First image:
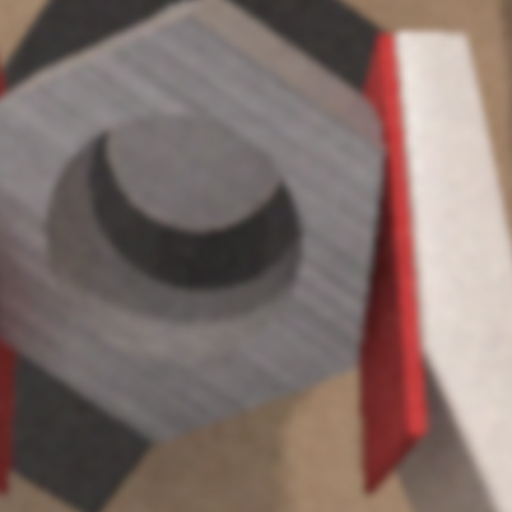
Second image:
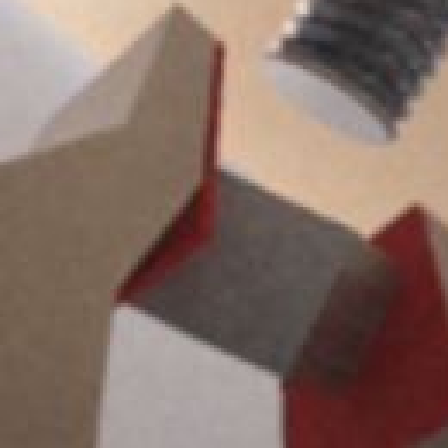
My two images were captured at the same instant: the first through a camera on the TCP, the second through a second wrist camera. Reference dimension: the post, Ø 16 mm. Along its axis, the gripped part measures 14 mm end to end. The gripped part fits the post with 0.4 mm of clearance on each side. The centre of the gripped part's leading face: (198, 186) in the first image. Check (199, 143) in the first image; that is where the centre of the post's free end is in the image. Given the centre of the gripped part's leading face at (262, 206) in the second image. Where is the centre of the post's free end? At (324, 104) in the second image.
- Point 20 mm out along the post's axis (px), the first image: (202, 199)
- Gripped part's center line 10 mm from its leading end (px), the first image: (179, 225)
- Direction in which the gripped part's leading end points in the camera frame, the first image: [0.14, -0.26, 0.96]
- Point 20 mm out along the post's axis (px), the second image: (209, 271)
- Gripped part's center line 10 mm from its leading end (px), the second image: (215, 299)
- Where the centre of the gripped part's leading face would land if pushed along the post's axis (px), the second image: (330, 106)
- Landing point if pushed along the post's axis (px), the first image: (197, 154)

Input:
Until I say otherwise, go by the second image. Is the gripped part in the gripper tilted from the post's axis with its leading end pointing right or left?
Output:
Left

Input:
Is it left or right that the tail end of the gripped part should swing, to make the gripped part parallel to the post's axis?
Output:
Left

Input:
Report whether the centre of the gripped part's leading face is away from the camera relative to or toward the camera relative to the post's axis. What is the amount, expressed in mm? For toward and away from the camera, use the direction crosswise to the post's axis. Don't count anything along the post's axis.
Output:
0.7 mm toward
